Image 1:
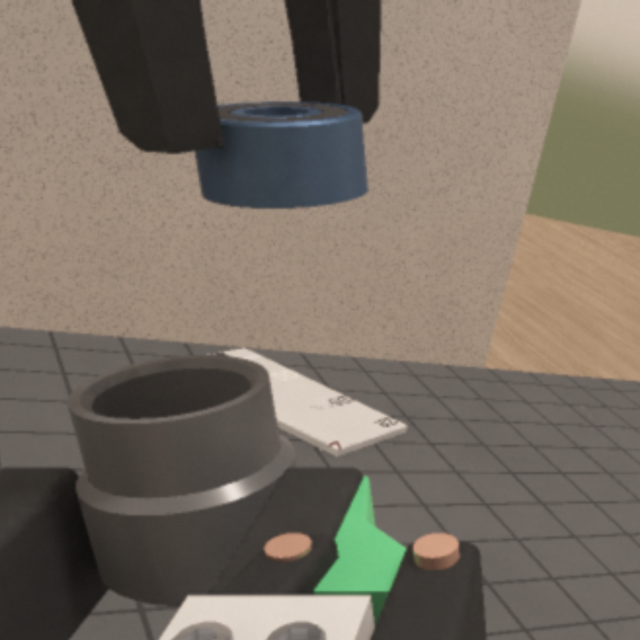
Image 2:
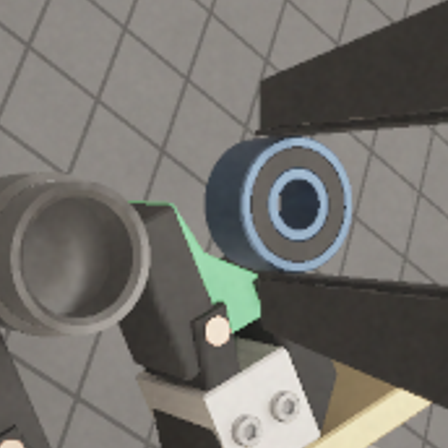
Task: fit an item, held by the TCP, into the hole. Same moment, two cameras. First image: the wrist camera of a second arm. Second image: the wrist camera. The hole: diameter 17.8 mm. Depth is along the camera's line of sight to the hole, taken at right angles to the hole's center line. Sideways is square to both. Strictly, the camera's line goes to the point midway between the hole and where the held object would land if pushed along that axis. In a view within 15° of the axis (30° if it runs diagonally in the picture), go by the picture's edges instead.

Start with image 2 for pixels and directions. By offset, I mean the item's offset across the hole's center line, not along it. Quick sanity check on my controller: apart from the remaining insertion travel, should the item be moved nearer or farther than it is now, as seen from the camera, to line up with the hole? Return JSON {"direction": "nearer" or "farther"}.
{"direction": "nearer"}

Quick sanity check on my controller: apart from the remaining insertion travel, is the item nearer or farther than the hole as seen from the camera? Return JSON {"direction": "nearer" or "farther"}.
{"direction": "farther"}

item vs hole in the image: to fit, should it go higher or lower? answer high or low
low

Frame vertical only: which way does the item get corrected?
Toward the bottom

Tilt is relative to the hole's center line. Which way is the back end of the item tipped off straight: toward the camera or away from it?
The back end is tipped away from the camera.

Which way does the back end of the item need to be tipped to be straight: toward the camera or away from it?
The back end needs to be tipped toward the camera.

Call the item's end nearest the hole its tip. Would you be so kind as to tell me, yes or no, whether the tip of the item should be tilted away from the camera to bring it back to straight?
Yes
